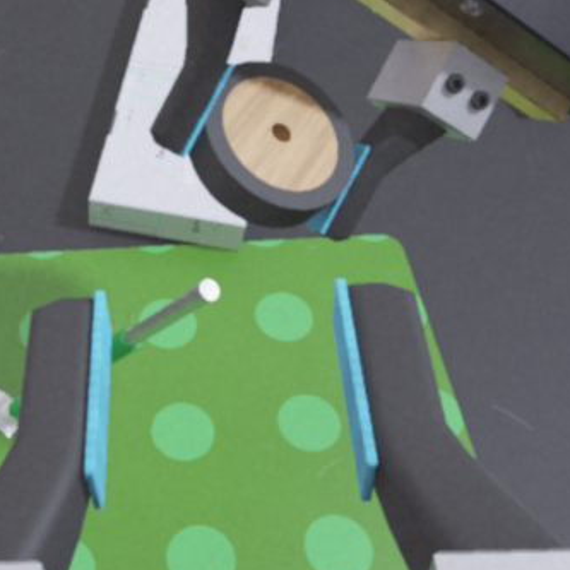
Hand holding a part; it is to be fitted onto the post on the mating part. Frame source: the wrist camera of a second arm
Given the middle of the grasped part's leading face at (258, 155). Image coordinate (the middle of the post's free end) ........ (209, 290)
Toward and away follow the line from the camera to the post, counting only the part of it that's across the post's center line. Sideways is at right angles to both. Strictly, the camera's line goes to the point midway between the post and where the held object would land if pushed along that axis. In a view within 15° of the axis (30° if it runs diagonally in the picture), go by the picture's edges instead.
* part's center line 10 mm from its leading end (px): (279, 134)
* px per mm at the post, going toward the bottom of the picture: 4.4
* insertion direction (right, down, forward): [-0.41, 0.35, 0.84]
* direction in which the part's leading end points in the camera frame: [-0.37, 0.41, 0.84]
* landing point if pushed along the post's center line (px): (235, 173)
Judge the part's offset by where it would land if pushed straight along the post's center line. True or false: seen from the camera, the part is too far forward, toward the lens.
False
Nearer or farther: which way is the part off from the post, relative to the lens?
Farther
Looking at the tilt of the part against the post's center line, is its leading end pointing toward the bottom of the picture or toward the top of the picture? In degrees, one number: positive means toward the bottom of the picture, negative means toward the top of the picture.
4
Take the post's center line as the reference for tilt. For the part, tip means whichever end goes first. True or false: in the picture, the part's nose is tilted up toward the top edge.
False
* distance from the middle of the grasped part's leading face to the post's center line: 32 mm
